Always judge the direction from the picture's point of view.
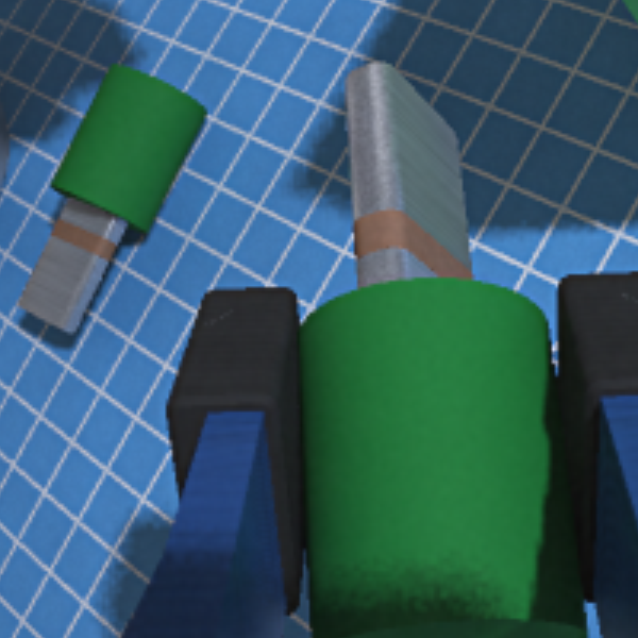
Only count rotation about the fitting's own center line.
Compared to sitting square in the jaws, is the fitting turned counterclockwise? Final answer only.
Yes
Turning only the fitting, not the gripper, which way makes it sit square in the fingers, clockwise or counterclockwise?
Clockwise
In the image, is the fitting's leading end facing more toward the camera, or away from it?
Away
